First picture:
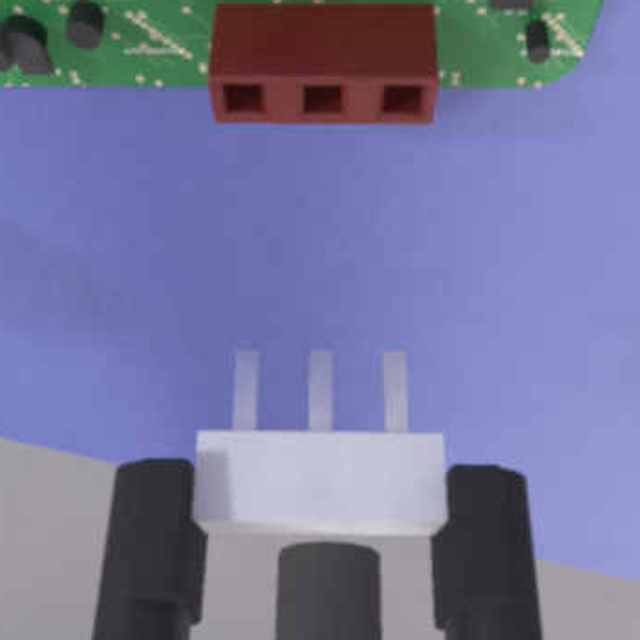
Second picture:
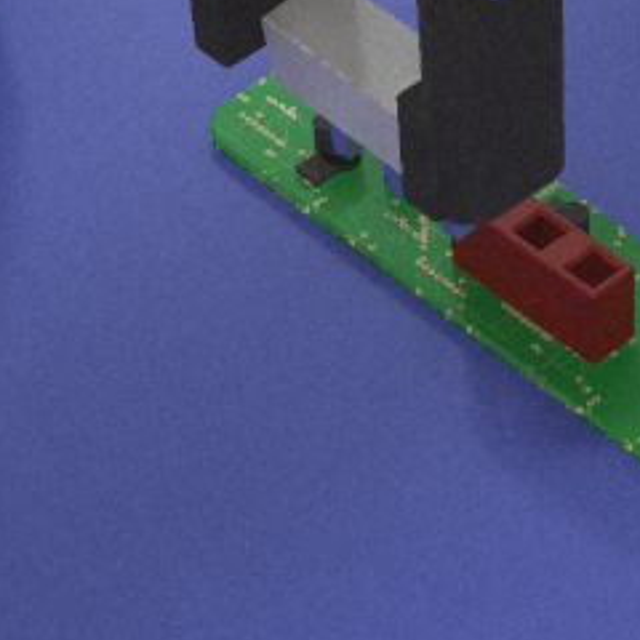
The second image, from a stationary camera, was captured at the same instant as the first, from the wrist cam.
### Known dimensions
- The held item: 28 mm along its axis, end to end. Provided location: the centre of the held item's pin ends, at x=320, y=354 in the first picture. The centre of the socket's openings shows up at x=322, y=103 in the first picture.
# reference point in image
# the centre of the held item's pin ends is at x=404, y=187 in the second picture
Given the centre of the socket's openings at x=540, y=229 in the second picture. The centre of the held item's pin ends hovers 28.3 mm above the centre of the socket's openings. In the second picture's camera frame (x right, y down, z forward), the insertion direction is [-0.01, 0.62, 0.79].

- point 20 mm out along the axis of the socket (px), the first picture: x=320, y=211
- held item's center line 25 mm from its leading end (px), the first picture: x=319, y=506
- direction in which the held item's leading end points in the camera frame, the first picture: [0.01, -0.93, 0.36]
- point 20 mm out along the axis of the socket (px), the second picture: x=537, y=137
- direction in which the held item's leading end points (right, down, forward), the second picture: [0.05, 0.55, 0.83]
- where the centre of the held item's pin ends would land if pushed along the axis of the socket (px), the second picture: x=414, y=318
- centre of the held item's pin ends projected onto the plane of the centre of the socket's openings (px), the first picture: x=323, y=214
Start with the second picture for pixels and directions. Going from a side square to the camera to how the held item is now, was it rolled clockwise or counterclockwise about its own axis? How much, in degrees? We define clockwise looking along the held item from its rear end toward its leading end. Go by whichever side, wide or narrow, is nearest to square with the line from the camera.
counterclockwise, 35°
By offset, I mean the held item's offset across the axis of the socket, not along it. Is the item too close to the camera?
Yes.
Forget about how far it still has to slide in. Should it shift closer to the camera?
No
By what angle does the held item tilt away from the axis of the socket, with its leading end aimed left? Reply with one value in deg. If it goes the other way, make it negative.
-4
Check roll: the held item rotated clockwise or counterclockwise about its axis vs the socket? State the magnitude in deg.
clockwise, 1°
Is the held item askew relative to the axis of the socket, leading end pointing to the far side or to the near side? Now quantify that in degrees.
far side, 4°
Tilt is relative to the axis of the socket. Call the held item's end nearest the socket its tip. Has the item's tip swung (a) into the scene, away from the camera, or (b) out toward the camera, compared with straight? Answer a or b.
a
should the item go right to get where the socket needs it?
yes
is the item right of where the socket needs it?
no
